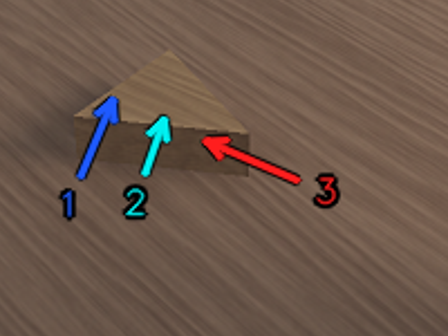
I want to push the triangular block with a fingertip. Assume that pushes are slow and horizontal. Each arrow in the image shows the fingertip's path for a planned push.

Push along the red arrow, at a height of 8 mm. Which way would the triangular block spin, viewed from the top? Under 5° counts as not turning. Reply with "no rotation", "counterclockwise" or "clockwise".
no rotation

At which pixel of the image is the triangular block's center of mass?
(164, 119)

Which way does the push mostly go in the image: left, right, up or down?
left

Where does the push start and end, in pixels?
From (297, 180) to (207, 141)
